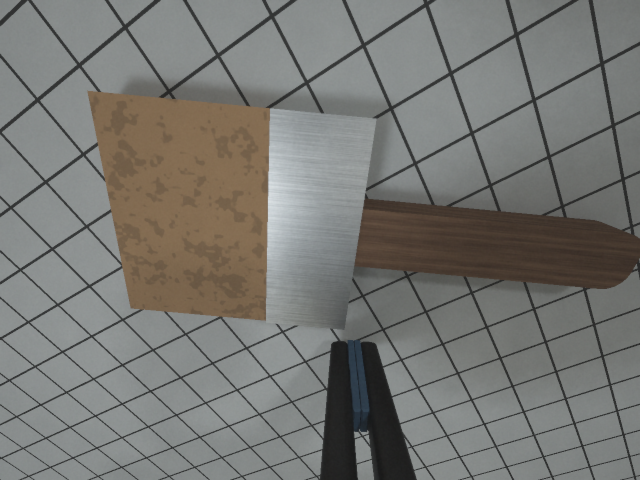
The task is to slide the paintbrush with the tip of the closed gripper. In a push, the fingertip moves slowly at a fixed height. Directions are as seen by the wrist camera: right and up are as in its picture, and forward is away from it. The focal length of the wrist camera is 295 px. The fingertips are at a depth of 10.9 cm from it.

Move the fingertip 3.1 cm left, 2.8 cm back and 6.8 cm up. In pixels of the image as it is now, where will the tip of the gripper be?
(251, 137)

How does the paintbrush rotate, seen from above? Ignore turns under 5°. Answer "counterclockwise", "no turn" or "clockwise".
clockwise
